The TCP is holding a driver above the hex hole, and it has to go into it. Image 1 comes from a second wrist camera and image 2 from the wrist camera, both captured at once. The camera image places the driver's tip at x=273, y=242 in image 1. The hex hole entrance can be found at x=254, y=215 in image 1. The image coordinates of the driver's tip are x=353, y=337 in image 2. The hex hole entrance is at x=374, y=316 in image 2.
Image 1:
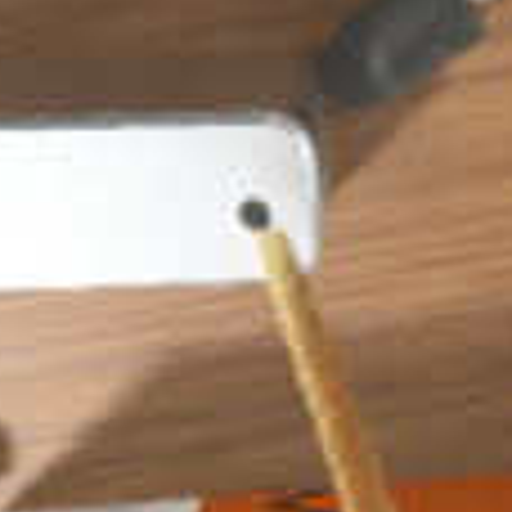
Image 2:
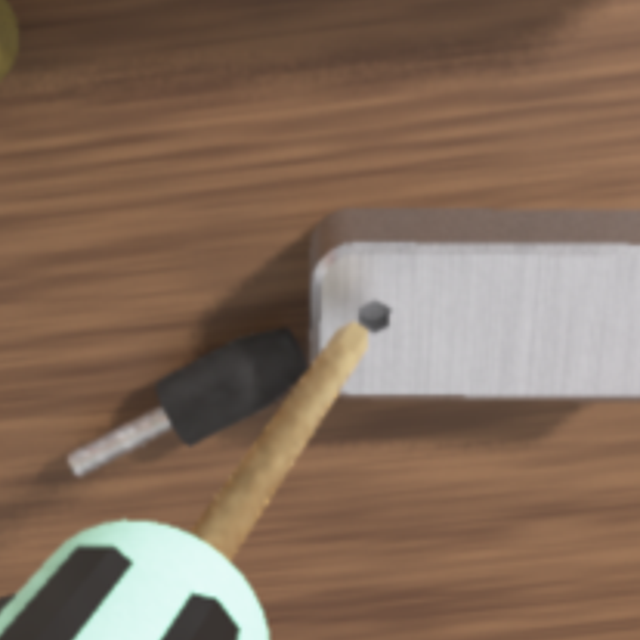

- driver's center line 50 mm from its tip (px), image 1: x=349, y=455
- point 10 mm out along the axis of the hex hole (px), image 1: x=247, y=250
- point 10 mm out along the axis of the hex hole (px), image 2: x=378, y=339
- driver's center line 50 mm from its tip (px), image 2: x=254, y=482
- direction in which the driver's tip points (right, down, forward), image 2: [0.25, -0.45, 0.86]
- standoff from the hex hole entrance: 9 mm
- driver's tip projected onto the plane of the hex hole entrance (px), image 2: x=350, y=318
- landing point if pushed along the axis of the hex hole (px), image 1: x=279, y=212

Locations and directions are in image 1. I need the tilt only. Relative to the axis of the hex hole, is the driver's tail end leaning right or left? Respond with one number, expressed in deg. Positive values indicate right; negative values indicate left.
13

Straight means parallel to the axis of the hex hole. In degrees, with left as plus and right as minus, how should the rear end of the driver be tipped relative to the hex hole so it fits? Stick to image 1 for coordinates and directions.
+13°

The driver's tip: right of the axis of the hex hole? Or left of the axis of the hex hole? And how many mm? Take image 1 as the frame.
right, 3 mm

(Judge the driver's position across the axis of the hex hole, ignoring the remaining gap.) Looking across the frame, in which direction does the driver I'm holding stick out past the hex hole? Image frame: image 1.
To the right.

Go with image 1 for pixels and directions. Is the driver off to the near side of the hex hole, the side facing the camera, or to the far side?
near

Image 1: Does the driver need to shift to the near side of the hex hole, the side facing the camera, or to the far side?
far

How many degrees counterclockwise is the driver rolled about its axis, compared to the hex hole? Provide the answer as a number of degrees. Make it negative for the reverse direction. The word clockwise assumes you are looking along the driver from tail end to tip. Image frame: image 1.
0

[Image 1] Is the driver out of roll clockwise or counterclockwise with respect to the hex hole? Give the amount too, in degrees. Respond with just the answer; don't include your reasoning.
0°

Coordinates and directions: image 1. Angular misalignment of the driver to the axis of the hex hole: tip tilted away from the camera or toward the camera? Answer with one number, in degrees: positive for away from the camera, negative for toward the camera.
5

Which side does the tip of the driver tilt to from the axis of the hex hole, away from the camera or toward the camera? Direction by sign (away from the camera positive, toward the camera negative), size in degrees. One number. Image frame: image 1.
5

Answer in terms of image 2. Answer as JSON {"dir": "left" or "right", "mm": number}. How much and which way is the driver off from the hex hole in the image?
{"dir": "left", "mm": 3}

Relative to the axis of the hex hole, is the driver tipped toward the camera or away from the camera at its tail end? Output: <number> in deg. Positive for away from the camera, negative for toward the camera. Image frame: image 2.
-3
